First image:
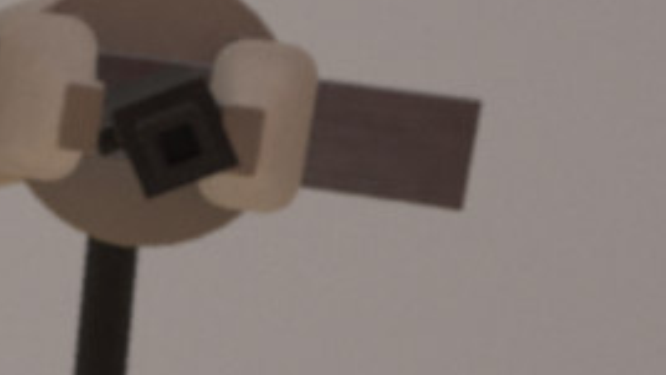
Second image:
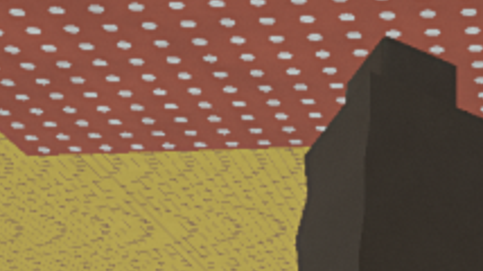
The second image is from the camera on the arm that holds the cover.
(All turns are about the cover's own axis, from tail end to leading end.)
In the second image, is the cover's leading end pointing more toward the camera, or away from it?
Away
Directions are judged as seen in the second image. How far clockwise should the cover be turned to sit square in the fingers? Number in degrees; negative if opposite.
-31
